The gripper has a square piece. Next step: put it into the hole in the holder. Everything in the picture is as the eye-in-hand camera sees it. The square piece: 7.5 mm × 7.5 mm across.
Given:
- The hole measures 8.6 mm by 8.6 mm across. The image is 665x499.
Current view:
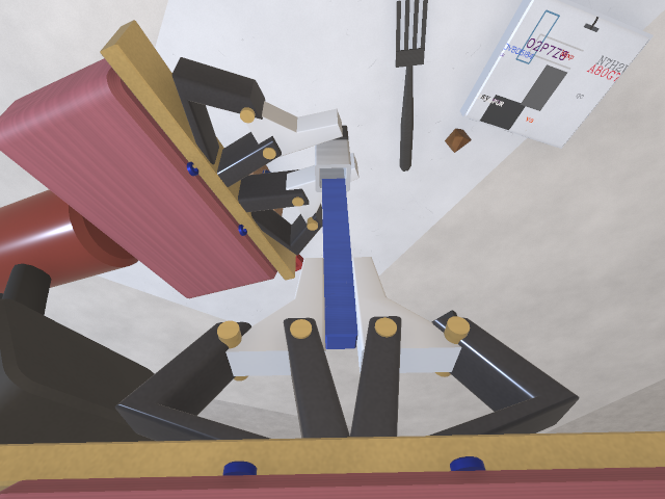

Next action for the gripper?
It's lined up and straight, so slide it straight in.
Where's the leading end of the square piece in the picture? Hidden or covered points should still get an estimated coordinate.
(333, 186)
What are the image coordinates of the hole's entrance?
(332, 178)
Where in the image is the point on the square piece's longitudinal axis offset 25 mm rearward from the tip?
(336, 244)
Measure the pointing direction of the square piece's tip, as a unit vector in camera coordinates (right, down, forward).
[-0.02, -0.77, 0.64]
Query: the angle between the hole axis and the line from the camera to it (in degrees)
40
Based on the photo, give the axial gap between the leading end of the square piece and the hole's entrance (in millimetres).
3.9
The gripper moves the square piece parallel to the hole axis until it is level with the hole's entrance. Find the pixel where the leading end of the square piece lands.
(332, 178)
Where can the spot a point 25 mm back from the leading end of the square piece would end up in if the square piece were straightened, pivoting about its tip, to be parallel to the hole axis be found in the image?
(336, 244)
